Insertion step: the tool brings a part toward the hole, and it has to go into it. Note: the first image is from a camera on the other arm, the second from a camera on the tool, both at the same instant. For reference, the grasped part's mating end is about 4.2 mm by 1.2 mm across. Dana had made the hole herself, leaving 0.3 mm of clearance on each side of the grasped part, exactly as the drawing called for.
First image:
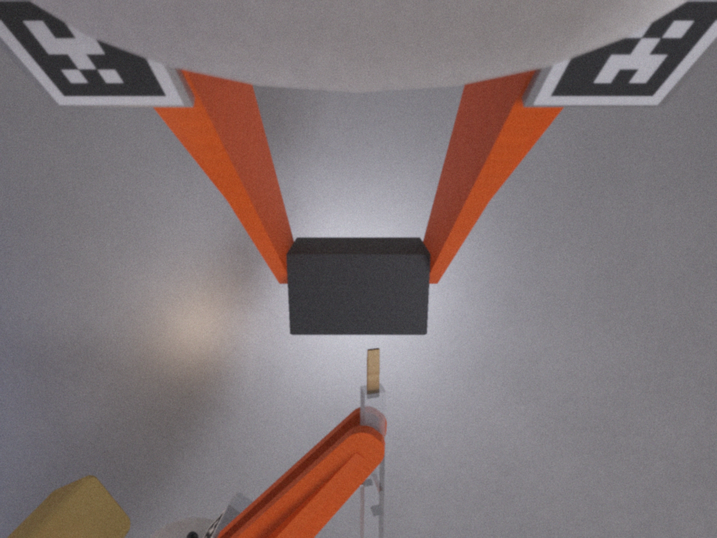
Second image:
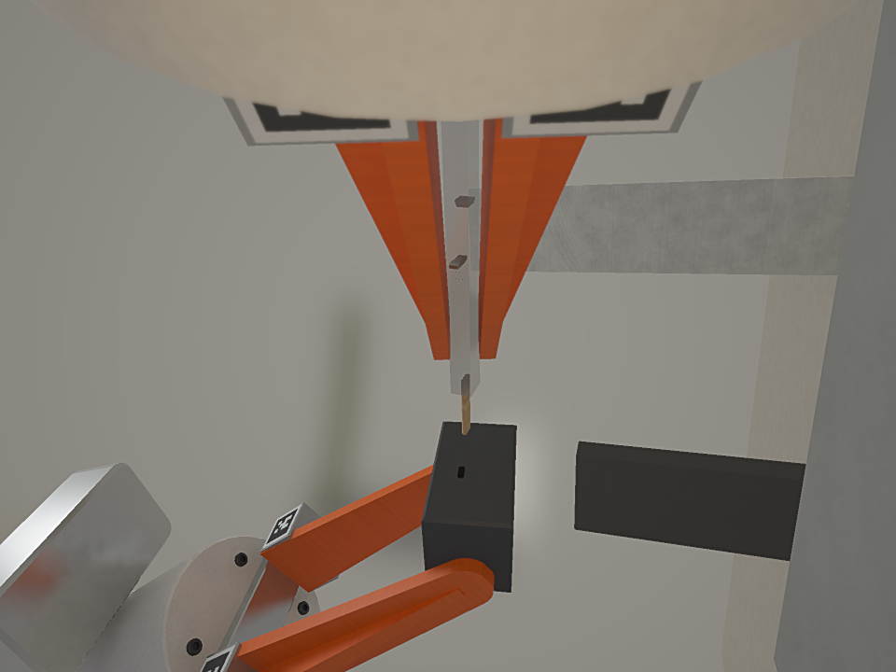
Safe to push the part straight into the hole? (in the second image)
Not yet. Turn the part 15° counterclockwise, as seen from its tail end. Move the part 1.7 mm left and 7.0 mm toward the camera. Then slide it straight in.
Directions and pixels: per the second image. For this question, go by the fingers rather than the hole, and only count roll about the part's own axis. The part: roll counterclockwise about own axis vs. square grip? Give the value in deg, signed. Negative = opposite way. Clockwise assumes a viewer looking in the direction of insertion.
-21
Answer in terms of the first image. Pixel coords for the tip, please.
(373, 349)
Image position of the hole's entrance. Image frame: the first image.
(350, 325)
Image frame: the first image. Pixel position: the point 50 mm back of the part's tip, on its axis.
(372, 482)
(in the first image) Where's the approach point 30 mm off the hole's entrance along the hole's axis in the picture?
(350, 411)
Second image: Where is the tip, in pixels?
(466, 430)
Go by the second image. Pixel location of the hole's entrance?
(461, 472)
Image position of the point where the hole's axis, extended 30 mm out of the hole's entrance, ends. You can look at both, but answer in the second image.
(458, 378)
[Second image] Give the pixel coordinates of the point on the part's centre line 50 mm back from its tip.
(462, 256)
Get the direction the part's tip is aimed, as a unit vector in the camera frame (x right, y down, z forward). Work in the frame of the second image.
[0.03, 0.87, 0.49]
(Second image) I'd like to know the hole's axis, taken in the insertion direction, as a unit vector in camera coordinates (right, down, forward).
[0.03, 0.87, 0.49]
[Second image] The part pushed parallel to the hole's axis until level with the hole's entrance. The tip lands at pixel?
(466, 454)
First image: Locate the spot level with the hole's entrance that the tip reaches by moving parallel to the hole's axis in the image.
(373, 324)
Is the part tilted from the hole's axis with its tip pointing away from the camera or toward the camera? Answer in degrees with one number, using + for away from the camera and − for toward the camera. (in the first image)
0
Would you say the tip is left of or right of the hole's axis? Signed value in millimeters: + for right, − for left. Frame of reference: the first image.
+7.2
